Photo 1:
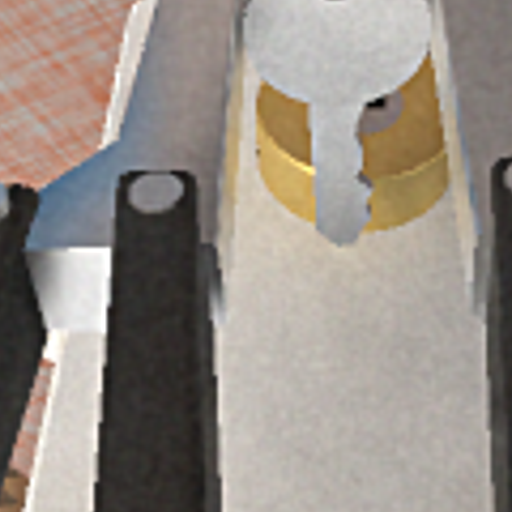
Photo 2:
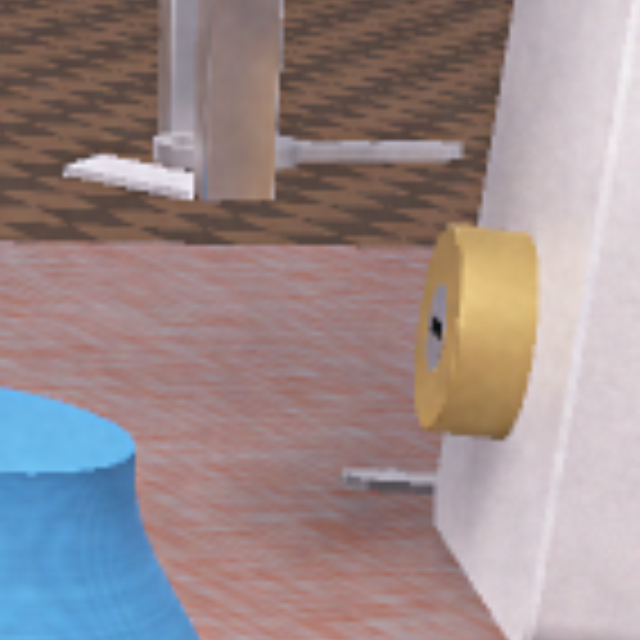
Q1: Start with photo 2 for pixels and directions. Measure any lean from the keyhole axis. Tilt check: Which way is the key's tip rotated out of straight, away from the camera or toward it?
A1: The tip is rotated 3° away from the camera.
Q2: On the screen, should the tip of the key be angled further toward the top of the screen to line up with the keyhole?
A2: No
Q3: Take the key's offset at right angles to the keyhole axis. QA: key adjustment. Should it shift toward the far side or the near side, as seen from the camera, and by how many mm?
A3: Far side, 7 mm
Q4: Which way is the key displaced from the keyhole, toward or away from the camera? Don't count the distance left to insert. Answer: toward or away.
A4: toward
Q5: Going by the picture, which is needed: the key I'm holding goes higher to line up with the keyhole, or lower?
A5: lower
